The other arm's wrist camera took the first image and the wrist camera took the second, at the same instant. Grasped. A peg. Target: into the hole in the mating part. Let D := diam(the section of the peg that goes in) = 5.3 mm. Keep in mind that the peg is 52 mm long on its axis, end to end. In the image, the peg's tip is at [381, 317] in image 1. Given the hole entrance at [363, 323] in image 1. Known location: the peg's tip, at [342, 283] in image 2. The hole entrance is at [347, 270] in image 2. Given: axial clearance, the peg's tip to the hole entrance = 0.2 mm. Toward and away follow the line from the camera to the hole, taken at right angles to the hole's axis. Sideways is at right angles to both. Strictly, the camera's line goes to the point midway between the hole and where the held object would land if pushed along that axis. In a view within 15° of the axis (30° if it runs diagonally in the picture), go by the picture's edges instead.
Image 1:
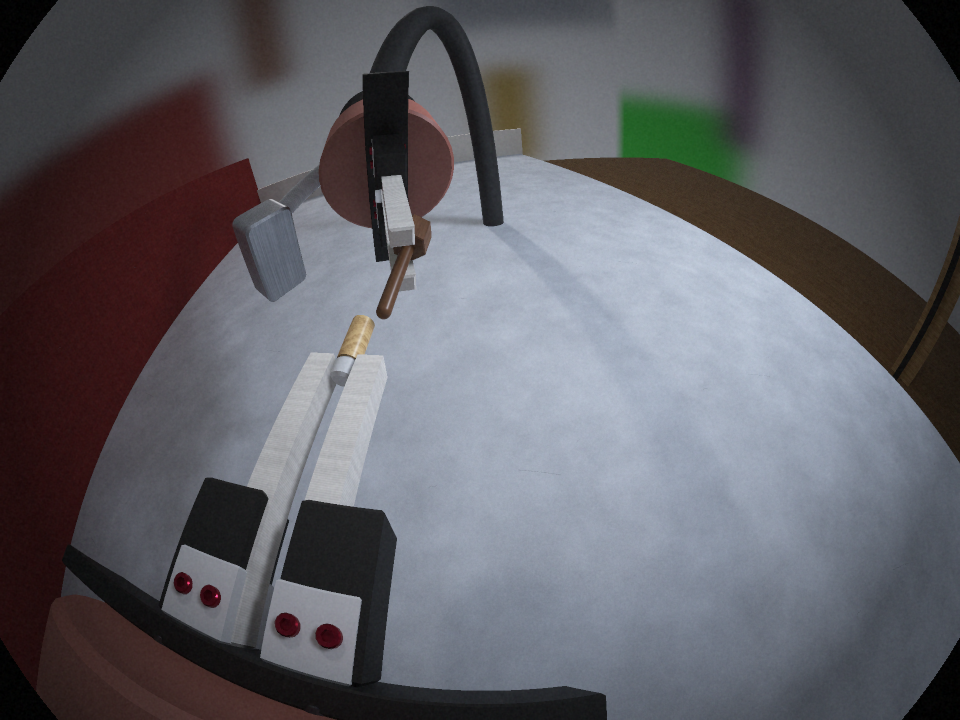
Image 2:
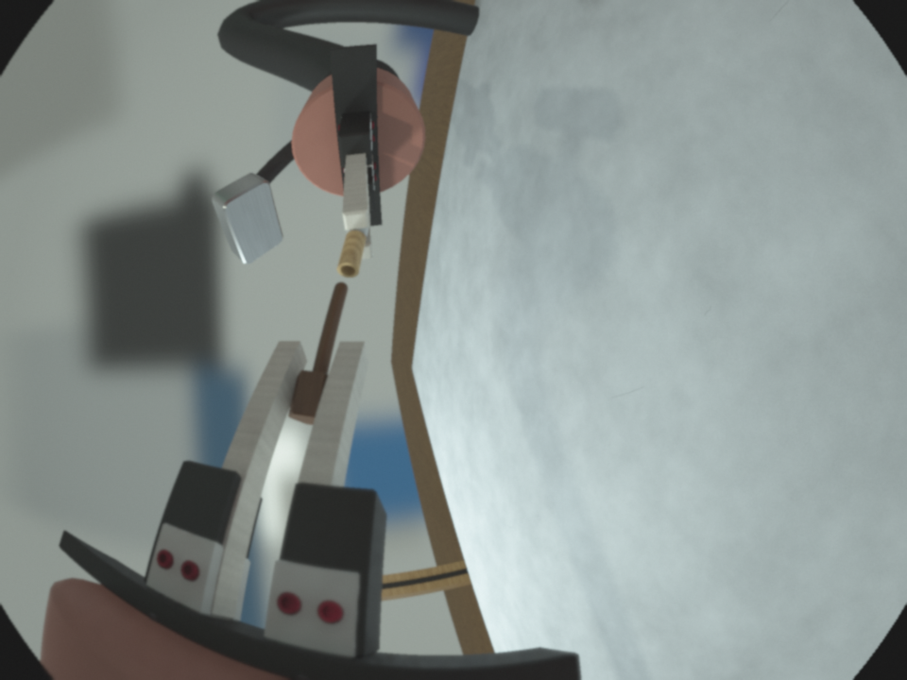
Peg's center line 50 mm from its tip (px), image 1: [415, 230]
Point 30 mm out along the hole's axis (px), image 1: [386, 268]
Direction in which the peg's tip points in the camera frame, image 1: [-0.10, 0.82, -0.56]
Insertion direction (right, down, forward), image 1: [-0.08, 0.79, -0.61]
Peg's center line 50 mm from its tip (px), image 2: [311, 415]
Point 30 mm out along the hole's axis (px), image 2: [332, 346]
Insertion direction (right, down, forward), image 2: [-0.01, -0.88, 0.48]
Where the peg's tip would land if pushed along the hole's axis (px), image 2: [342, 282]
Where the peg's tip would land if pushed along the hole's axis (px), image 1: [381, 317]
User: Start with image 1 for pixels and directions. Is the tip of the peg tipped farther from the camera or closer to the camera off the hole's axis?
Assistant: Farther
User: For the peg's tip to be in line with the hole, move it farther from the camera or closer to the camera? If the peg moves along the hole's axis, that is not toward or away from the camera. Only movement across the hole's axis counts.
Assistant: Farther
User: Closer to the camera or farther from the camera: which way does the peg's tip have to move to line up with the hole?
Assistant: Farther
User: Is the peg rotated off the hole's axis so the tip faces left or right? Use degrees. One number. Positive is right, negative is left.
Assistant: 1
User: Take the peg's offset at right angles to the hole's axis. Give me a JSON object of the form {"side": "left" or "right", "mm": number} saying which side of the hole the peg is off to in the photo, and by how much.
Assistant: {"side": "right", "mm": 5.0}
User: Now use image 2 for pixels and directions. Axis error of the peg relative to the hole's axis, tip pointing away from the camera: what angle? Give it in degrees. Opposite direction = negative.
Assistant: -1
